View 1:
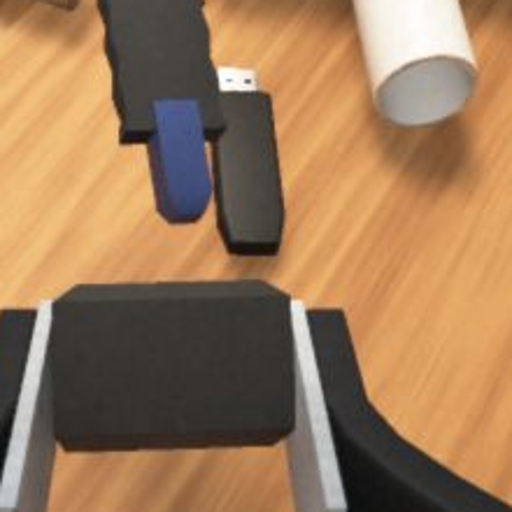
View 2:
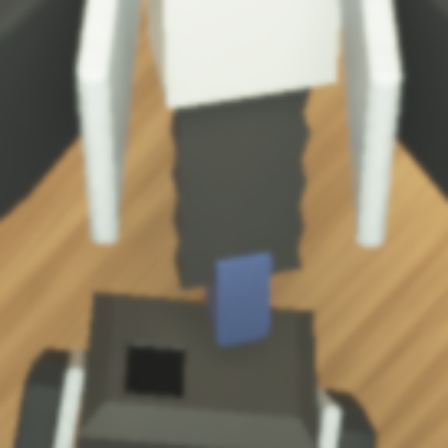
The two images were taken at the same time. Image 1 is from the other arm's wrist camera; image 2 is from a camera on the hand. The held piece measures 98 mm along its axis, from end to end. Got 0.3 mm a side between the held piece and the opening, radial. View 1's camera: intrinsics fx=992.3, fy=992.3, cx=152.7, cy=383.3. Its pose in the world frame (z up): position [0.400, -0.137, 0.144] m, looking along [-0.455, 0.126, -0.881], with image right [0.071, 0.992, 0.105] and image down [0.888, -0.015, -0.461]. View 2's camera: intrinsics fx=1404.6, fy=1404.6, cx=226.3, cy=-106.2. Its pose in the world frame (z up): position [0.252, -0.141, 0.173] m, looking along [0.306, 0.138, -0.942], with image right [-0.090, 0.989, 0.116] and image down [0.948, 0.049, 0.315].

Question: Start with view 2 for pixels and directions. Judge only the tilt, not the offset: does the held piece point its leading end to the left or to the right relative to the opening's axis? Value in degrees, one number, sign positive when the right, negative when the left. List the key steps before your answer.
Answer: Leading end at (237, 331)
30 mm back along its center line: (239, 106)
If it were straight, that would be at (281, 111)
The difference has a component of 41.9 px to the left
At about 11.69 px/mm, that's 41.9 / 11.69 = 3.6 mm
Its back end leans asin(3.6 / 30) = 7° that way, so its leading end points to the right
So: +7
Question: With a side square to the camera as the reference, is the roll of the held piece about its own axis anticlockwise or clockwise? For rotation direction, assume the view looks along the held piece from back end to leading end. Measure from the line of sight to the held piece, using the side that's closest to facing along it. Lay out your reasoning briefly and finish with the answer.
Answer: Across its leading end, its midline runs from (222, 334) to (252, 328)
Square to the camera, that would run from (221, 331) to (252, 331)
So it's rolled about 13° anticlockwise
So: Anticlockwise
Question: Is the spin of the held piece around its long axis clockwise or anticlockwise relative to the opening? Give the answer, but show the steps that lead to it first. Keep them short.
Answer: Across its leading end, its midline runs from (222, 334) to (252, 328)
Matched to the opening, that would run from (221, 331) to (252, 331)
So it's rolled about 13° anticlockwise
So: Anticlockwise
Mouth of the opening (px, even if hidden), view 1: (121, 293)
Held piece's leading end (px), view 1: (187, 219)
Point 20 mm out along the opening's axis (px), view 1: (116, 119)
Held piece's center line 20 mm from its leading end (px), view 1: (158, 51)
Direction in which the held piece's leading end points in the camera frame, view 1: [0.15, 0.97, -0.17]
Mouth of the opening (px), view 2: (154, 369)
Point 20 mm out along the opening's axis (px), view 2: (174, 238)
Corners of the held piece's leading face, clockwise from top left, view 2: (218, 321), (248, 316), (256, 341), (225, 346)
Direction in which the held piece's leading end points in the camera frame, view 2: [0.00, 0.82, 0.57]
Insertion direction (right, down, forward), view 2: [-0.12, 0.81, 0.58]
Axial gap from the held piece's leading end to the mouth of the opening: 8.0 mm
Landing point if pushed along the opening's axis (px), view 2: (227, 380)
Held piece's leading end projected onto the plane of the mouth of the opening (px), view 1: (190, 290)
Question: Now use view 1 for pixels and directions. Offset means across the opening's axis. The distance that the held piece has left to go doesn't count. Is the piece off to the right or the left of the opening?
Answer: It's off to the right.
